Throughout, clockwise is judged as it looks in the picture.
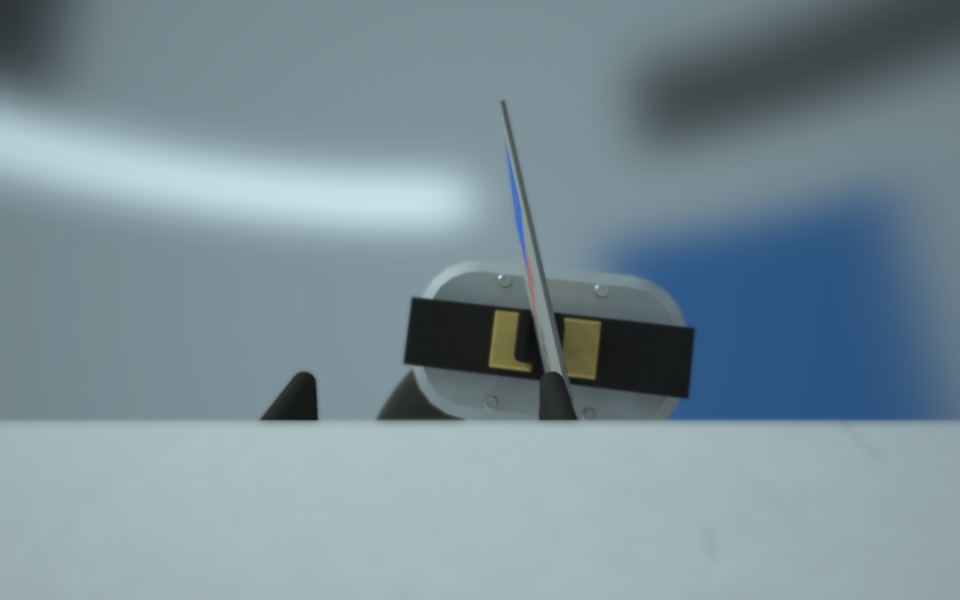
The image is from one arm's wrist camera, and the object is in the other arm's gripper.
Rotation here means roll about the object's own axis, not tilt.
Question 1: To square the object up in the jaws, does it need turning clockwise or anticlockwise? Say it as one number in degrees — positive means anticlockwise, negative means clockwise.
-19
